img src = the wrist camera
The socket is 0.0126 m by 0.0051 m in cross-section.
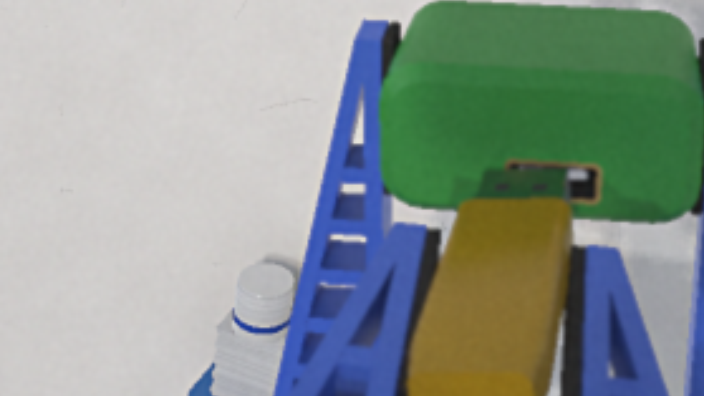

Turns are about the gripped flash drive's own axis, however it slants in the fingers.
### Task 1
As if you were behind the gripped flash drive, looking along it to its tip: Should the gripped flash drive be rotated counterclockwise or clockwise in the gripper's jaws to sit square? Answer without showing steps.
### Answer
Clockwise

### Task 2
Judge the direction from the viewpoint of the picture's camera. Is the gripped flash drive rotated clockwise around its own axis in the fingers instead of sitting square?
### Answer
No
